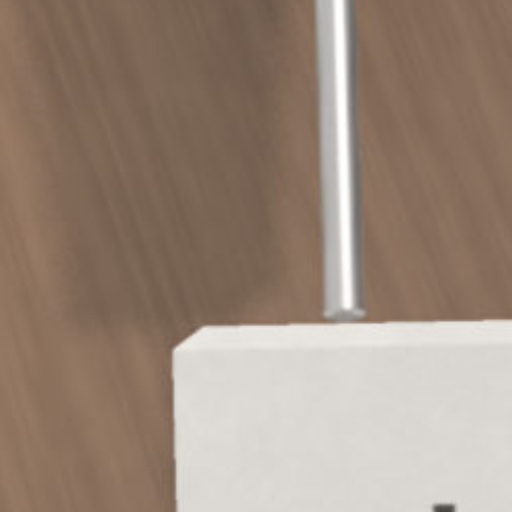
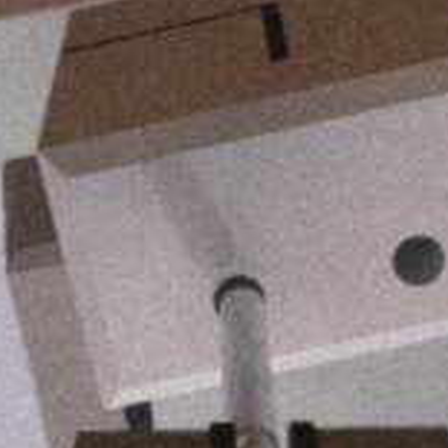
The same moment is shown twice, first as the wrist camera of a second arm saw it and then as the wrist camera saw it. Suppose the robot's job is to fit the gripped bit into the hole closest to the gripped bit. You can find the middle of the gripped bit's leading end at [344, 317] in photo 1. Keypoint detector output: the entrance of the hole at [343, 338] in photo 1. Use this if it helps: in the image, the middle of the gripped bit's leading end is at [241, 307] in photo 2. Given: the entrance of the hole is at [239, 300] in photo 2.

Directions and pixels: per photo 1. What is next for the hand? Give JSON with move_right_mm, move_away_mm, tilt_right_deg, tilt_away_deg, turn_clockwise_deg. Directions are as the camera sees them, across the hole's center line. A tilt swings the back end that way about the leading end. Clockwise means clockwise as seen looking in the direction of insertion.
{"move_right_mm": -0.1, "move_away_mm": 0.1, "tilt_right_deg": 0, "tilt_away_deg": 0, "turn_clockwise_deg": 0}
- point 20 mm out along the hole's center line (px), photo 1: [336, 73]
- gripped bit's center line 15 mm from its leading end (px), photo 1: [339, 119]
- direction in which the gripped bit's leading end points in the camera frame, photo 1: [0.03, 1.00, -0.02]
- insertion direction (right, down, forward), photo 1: [0.03, 1.00, -0.03]
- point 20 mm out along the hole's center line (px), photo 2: [246, 398]
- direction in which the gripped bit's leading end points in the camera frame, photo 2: [0.00, -0.37, 0.93]
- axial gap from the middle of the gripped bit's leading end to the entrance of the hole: 1.5 mm
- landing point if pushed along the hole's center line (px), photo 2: [241, 300]
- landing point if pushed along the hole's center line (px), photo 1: [345, 337]
